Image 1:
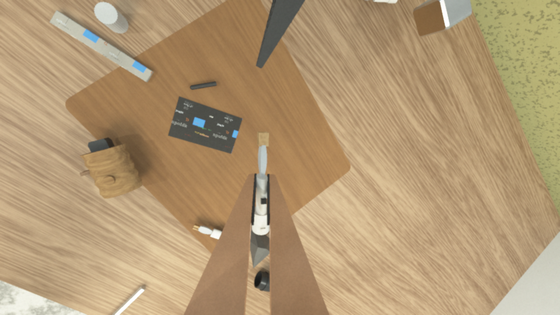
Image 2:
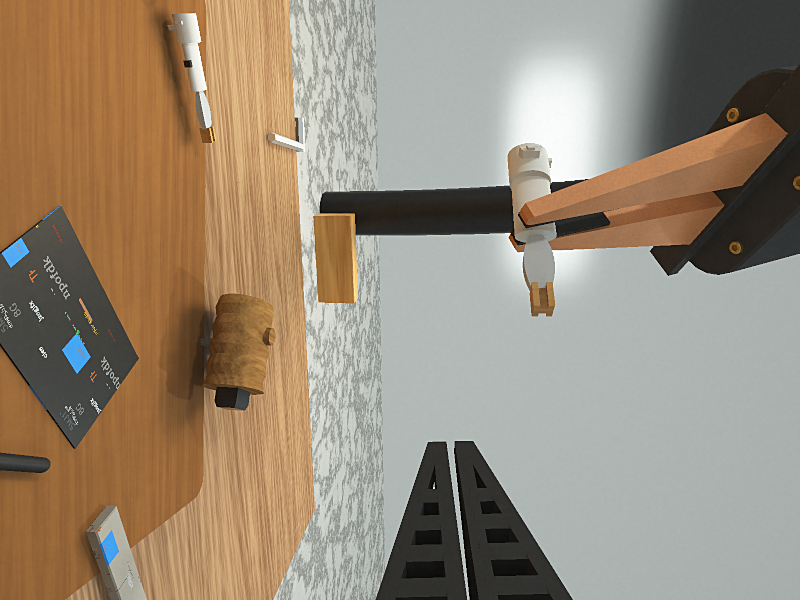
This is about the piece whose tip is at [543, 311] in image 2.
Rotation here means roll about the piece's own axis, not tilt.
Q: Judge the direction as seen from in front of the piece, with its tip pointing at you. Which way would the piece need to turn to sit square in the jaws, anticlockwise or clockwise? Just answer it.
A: Clockwise

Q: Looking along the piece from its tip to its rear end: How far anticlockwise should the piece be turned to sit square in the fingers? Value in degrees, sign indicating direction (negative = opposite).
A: -12
